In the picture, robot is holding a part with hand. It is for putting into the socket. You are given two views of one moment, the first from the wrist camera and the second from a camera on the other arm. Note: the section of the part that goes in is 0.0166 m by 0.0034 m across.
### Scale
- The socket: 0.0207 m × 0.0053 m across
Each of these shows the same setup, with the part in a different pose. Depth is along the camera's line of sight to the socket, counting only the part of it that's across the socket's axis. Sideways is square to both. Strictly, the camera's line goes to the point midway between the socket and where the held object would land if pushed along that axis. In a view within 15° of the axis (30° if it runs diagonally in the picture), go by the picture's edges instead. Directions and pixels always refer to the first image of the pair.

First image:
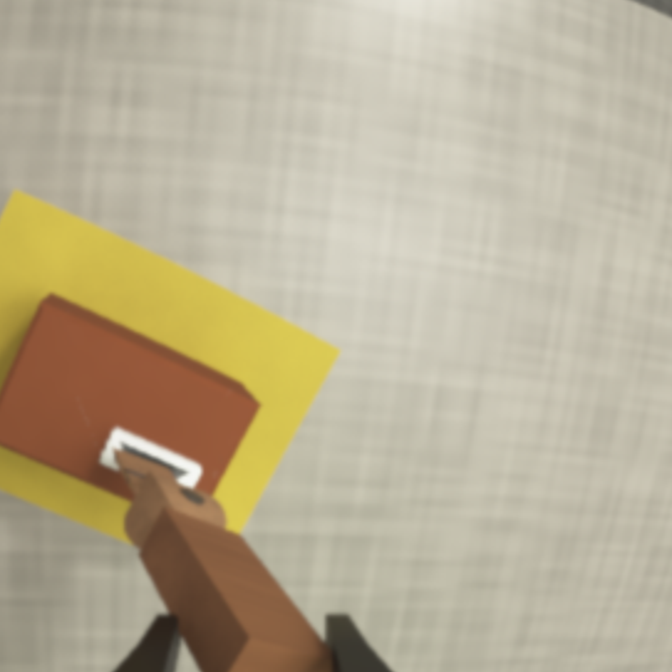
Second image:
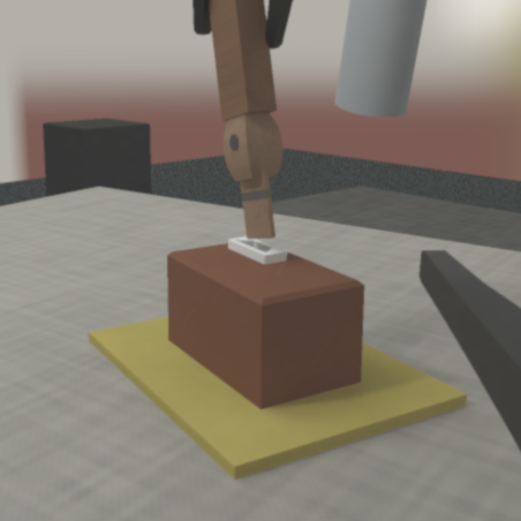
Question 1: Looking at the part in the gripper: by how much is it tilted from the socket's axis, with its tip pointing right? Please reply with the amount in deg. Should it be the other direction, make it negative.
-11
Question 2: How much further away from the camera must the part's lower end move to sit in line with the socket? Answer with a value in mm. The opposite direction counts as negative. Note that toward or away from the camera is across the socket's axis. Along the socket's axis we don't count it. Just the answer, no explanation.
+2
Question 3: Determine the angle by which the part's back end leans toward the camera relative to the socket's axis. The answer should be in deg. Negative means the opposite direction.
-8

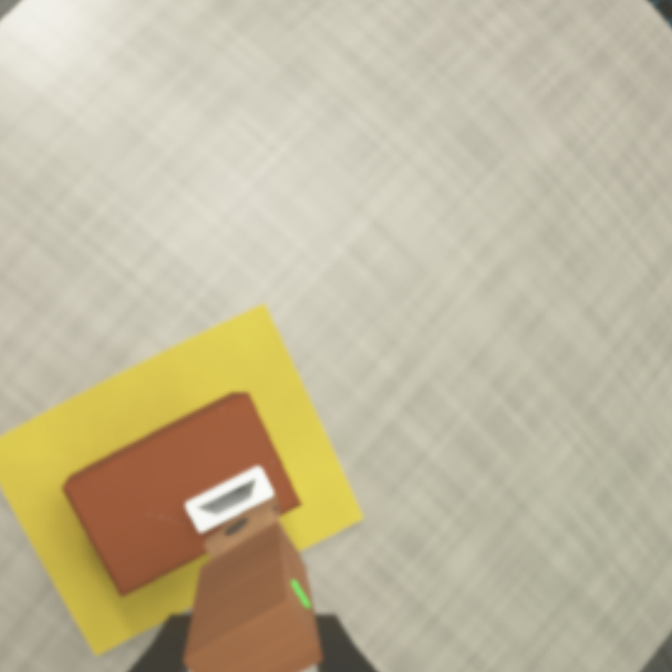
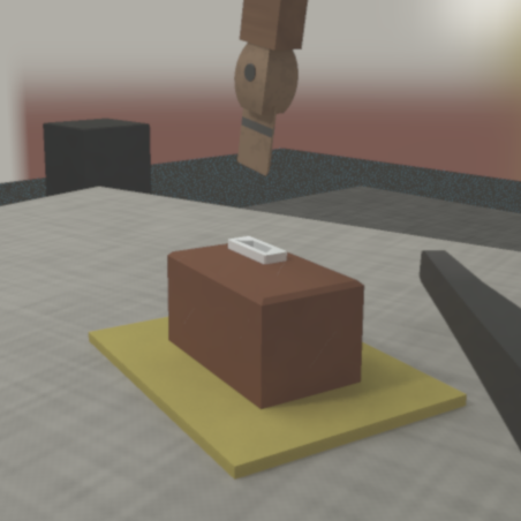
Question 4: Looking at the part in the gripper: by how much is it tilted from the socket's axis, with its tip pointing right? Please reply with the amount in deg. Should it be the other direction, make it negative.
+9
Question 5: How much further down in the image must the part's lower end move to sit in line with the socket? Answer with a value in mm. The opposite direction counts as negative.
0
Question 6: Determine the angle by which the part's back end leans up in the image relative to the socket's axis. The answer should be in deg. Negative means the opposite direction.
-5

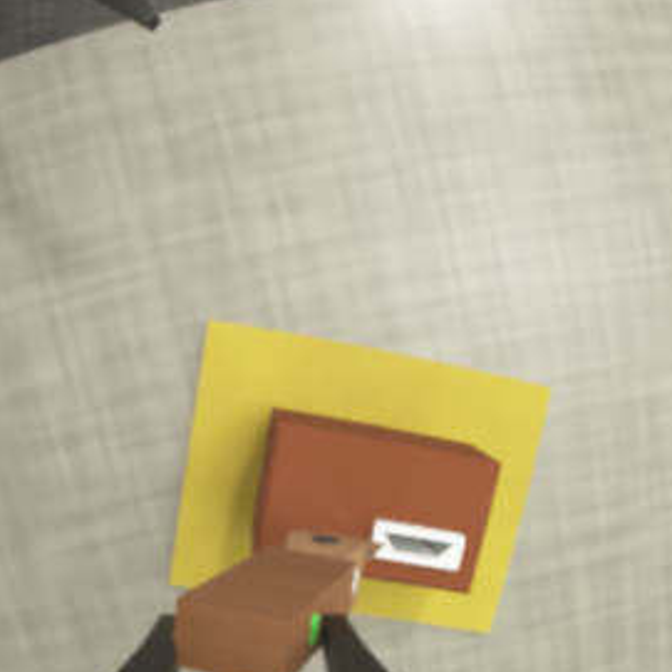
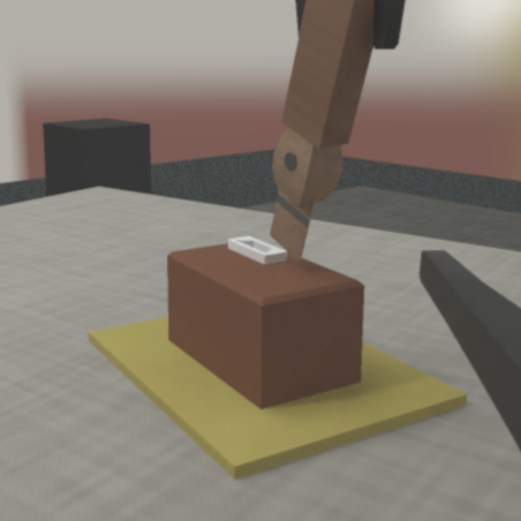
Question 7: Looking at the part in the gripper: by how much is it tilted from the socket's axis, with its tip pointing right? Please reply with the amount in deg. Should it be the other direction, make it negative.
+14
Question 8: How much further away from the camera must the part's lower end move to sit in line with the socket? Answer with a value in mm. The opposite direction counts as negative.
+10
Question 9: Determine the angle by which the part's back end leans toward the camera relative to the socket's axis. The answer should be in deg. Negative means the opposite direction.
+16
